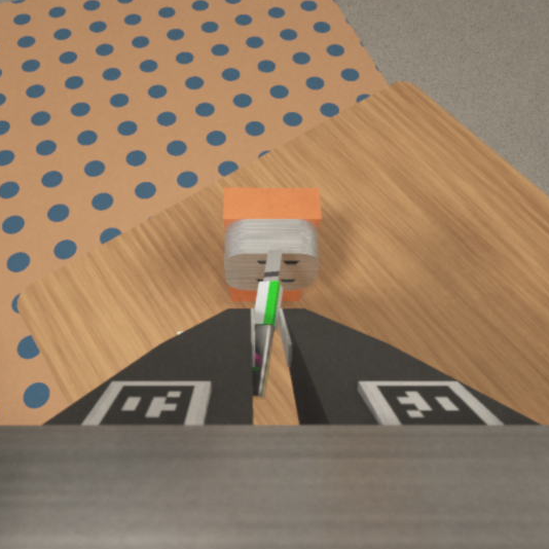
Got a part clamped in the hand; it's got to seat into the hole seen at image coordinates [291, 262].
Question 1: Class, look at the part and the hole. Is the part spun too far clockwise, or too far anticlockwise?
anticlockwise
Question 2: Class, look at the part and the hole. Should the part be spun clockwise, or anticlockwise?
clockwise
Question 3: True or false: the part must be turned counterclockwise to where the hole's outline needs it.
False
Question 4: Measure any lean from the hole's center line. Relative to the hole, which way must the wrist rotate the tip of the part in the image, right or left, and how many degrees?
Left, 8 degrees
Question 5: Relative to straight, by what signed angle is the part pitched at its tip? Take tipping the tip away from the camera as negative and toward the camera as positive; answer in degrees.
-3°
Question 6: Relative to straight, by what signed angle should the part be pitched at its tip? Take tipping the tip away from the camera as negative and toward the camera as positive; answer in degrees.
+3°
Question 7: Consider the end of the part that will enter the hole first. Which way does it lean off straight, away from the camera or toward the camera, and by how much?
Away from the camera, 3°
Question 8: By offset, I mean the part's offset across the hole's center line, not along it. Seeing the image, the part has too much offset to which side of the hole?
The left
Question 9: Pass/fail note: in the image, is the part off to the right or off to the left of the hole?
Off to the left
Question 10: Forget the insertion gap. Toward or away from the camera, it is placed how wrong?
Too much toward the camera
